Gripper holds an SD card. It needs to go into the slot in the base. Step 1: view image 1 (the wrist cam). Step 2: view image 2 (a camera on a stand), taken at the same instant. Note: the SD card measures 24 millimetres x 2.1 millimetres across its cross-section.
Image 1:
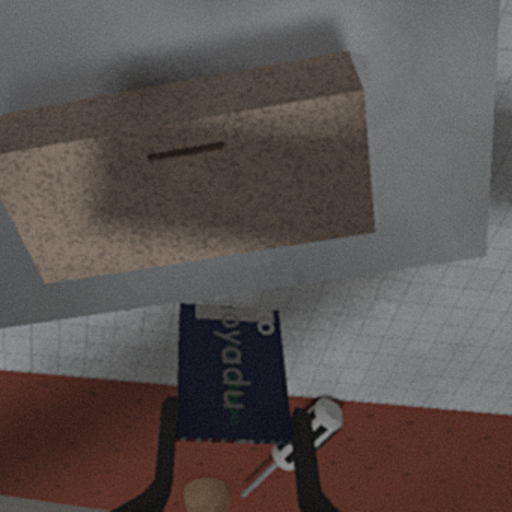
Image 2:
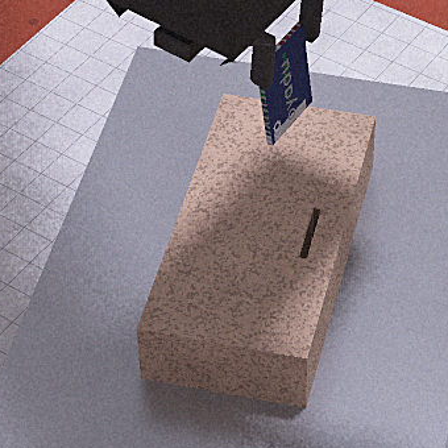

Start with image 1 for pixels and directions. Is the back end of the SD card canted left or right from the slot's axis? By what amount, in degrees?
1° right
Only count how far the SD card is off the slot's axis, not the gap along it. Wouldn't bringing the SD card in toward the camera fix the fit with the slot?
Yes
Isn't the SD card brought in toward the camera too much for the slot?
No
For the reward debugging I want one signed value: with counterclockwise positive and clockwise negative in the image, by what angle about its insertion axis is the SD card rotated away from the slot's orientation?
-20°
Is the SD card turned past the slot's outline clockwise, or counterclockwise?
clockwise
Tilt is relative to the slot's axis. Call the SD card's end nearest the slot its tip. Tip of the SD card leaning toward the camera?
Yes
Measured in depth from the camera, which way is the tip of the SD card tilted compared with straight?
Toward the camera
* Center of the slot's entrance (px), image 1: [185, 152]
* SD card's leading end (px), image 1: [229, 307]
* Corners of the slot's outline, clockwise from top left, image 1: [146, 155], [223, 142], [224, 148], [149, 161]
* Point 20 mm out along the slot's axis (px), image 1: [183, 192]
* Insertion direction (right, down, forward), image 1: [-0.02, -0.58, 0.82]
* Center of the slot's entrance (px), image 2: [310, 232]
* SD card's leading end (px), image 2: [290, 122]
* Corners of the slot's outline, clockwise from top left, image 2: [313, 207], [321, 208], [306, 257], [299, 256]
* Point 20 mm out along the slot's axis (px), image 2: [311, 191]
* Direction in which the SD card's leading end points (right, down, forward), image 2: [0.12, 0.68, 0.72]
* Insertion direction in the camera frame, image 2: [0.02, 0.66, 0.75]
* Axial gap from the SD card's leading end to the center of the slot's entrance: 61.0 mm
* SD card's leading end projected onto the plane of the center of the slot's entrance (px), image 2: [288, 253]
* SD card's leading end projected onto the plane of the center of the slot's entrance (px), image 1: [224, 158]
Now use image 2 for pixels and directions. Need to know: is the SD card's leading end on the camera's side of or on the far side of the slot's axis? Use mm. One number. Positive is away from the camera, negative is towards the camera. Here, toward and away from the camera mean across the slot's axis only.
-10.2
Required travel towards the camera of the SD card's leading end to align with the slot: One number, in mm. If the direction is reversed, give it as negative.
-10.2
